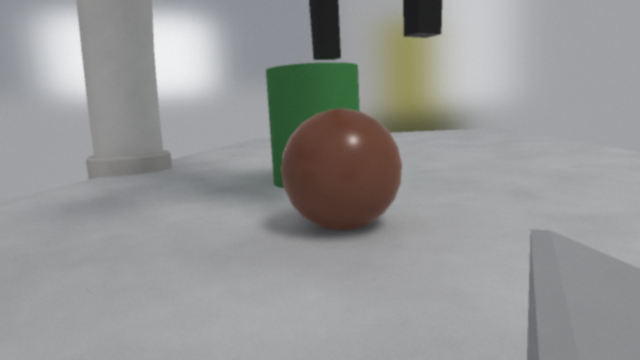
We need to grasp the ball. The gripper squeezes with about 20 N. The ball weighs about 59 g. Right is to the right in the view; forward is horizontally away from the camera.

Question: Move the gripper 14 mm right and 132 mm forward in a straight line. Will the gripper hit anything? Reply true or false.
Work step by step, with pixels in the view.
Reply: Path of the gripper's tip: (367, 49) to (367, 72)
Height above the table: 84 mm to 84 mm
After 67 mm, a finger hits the mug at (333, 62).
Answer: true
